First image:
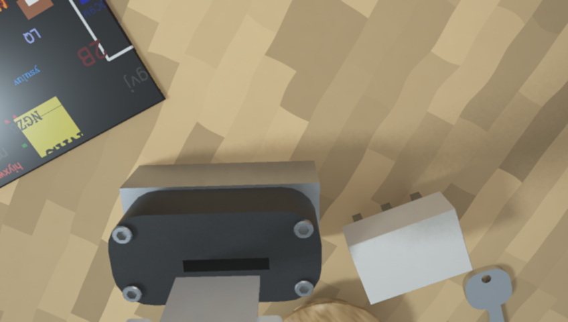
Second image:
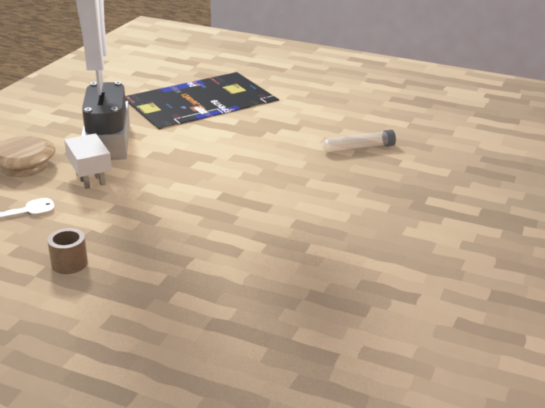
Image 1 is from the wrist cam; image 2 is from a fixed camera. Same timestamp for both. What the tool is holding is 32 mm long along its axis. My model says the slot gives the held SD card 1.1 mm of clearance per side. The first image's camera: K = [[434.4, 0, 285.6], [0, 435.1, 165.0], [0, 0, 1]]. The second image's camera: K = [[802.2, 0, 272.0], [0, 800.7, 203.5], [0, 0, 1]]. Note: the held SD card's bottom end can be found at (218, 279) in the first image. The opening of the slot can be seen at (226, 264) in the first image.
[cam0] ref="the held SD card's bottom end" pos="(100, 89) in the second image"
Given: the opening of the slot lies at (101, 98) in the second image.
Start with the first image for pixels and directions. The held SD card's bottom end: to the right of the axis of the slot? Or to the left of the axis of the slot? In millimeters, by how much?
left, 1.5 mm
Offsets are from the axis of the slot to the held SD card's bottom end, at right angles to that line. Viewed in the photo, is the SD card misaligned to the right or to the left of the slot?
Left
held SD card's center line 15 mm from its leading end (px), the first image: (210, 313)
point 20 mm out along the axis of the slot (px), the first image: (217, 307)
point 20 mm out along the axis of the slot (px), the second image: (99, 75)
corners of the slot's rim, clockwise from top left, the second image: (99, 92), (105, 92), (102, 105), (97, 105)
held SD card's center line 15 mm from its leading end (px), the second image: (98, 72)
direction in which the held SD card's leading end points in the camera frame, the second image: [-0.02, 0.86, 0.52]
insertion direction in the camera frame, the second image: [-0.02, 0.86, 0.52]
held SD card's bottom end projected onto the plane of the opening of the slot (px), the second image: (101, 98)
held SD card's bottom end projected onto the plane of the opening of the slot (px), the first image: (221, 264)
